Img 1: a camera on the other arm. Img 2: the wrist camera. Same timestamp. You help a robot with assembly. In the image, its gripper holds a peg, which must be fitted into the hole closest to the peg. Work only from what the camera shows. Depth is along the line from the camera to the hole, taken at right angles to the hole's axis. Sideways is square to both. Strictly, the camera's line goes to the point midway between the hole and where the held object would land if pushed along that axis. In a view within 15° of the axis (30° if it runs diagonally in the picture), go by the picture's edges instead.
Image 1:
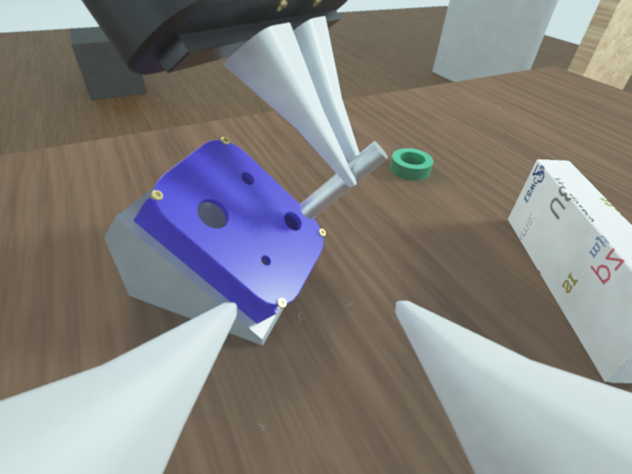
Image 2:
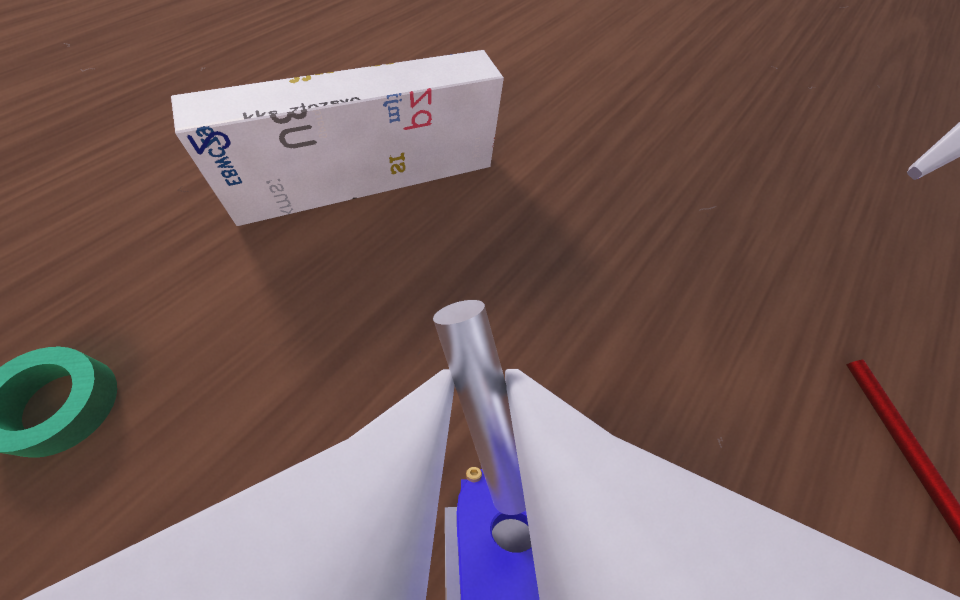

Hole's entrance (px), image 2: [514, 529]
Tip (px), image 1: [306, 211]
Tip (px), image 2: [513, 495]
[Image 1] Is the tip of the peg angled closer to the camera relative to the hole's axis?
Yes
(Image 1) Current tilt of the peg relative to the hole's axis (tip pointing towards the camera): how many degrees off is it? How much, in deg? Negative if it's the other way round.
17
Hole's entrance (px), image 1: [293, 221]
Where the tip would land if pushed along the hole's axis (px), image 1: [294, 221]
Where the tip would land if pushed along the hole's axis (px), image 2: [510, 527]
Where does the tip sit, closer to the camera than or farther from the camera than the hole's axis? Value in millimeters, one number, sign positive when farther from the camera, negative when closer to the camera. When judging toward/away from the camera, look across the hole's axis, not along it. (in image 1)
1
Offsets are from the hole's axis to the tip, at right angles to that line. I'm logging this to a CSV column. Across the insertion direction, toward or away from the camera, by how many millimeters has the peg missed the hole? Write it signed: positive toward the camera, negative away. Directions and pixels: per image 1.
-1
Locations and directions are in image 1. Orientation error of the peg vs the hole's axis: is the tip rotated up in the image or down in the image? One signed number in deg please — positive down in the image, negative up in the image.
1
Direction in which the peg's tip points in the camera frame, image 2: [0.25, 0.90, 0.36]
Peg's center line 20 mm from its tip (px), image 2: [494, 431]
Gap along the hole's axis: 11 mm
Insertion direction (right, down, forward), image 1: [-0.61, 0.43, 0.67]
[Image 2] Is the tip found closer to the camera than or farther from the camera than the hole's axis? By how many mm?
0 mm
